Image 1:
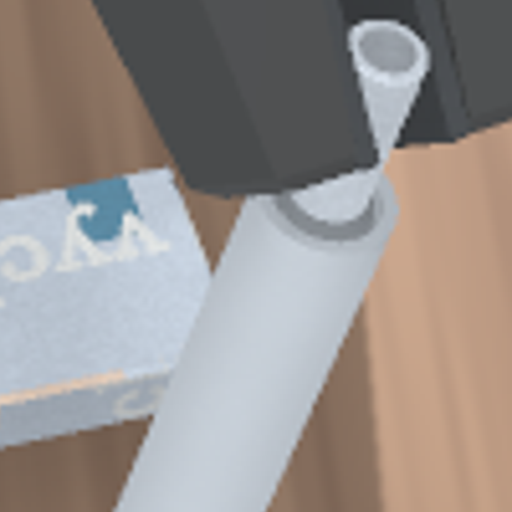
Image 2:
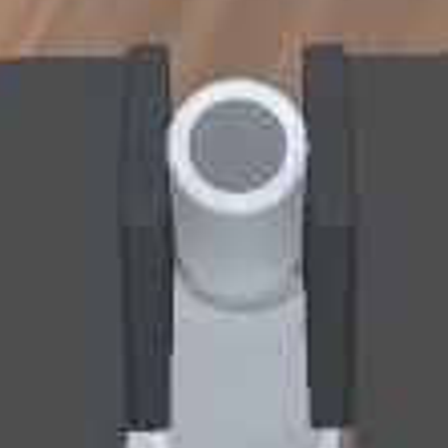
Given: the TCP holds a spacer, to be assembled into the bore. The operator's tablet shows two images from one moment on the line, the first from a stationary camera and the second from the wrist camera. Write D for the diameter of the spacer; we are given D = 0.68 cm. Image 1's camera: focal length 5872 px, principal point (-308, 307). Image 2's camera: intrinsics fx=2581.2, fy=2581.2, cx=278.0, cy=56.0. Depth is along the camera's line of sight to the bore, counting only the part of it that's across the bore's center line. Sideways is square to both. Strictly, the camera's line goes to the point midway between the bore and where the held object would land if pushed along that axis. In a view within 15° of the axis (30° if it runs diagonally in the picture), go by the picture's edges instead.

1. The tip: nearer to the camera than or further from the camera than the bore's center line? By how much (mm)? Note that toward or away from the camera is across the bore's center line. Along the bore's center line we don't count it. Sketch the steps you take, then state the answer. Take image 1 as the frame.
Image 1: tip at (327, 189), bore at (327, 196)
Image 2: tip at (238, 235), bore at (243, 227)
Let g be the gap along the axis, d the offset away from image 1's camera, and s the offset to the right in image 1
s ≈ -0.2 mm
In image 1 it looks 0.5 mm out along the axis: 0.68 g + 0.73 d = 0.5
In image 2 it looks -0.4 mm out along the axis: 0.25 g - 0.62 d + 0.74 s = -0.4
Solving: g = 0.2 mm, d = 0.5 mm
Answer: 0.5 mm further
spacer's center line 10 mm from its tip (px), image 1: (361, 111)
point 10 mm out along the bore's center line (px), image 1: (361, 117)
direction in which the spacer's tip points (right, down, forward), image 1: [-0.19, 0.61, 0.77]
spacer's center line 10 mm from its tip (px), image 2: (237, 186)
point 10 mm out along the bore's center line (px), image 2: (243, 178)
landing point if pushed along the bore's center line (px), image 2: (238, 236)
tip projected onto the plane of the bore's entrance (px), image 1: (327, 190)
